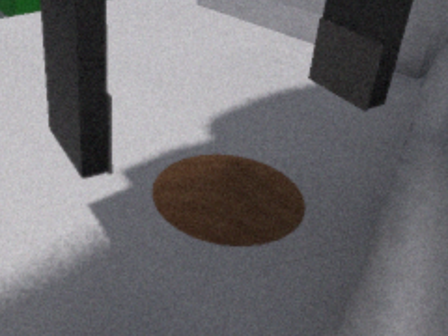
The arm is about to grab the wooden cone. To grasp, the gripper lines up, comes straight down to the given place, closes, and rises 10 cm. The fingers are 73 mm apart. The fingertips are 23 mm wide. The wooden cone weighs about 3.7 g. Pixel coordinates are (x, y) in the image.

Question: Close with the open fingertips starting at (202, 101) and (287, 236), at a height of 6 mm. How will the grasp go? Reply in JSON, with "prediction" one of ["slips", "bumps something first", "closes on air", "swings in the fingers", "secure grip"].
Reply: {"prediction": "slips"}
